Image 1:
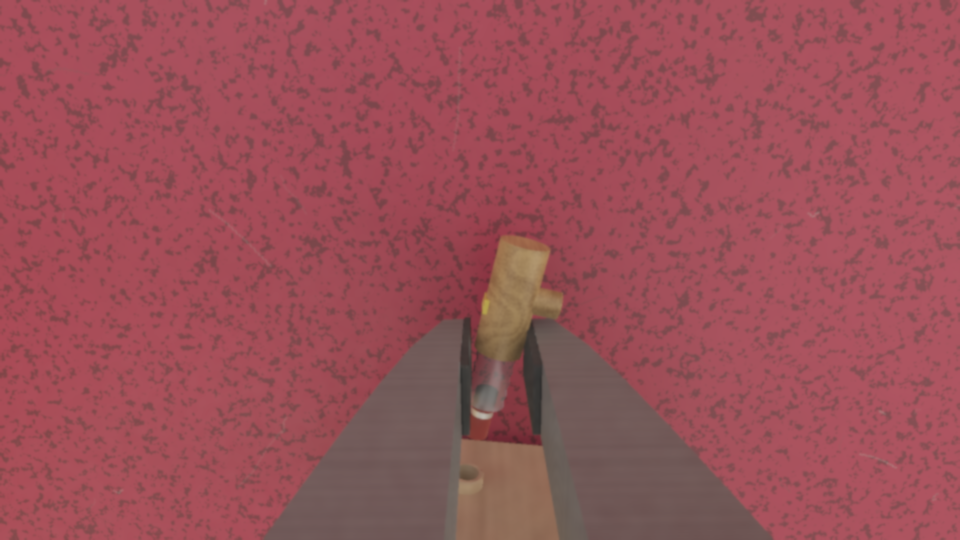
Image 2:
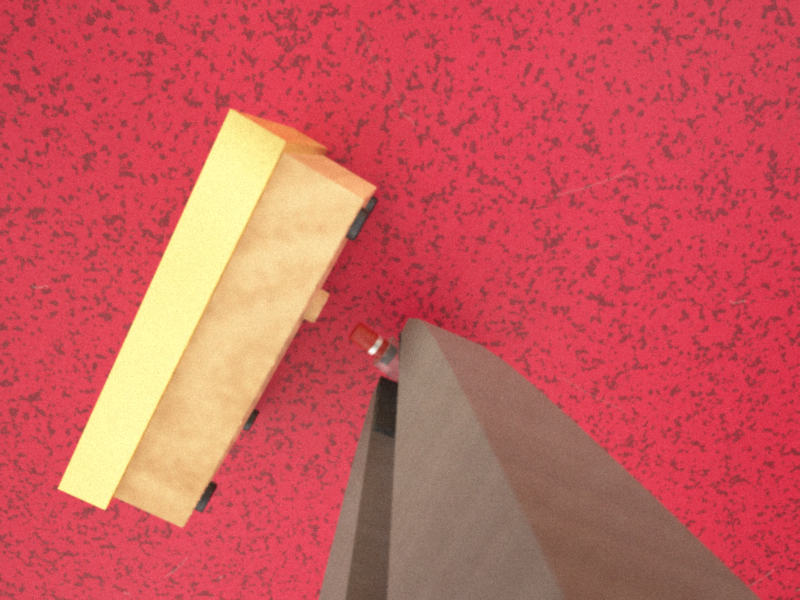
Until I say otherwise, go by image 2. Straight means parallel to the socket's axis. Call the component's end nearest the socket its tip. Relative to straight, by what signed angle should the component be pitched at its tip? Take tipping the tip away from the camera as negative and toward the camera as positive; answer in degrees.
-2.4°
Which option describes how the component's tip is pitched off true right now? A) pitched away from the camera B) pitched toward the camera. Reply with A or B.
B
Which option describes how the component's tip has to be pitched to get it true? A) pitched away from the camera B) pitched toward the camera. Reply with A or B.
A
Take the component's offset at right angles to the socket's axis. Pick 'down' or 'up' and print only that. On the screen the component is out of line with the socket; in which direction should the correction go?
up
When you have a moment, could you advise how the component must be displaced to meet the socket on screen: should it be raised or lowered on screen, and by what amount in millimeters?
Raised, 0.8 mm
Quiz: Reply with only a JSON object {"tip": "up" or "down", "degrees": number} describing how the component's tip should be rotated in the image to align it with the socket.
{"tip": "down", "degrees": 7.0}
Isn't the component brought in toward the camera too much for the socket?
No
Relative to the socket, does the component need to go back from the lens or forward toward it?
Forward toward the lens, 1.8 mm.
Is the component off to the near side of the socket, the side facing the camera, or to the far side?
far
